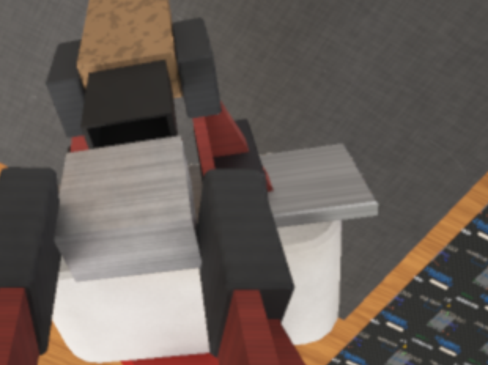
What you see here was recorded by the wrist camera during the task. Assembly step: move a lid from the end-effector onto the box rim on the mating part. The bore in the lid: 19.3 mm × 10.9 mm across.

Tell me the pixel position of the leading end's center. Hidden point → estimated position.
(130, 167)
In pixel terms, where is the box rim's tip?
(130, 138)
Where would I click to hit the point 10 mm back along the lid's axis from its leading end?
(130, 213)
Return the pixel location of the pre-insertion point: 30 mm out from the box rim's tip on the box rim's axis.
(129, 287)
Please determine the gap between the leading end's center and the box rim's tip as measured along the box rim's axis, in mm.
7.8
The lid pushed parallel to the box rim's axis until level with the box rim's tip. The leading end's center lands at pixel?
(130, 137)
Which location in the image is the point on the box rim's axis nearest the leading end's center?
(130, 167)
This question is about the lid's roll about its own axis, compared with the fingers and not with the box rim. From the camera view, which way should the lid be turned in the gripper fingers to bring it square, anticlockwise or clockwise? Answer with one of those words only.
clockwise
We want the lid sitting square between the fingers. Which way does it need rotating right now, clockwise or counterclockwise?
It needs rotating clockwise, by 13°.
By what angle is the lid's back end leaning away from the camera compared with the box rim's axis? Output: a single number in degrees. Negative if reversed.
0
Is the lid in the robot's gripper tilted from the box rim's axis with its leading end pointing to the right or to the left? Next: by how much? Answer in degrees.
0 degrees
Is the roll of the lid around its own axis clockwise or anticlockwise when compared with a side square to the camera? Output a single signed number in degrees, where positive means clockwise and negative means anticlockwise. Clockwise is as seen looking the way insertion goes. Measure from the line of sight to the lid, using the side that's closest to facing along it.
-13
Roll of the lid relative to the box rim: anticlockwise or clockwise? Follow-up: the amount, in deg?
0 degrees
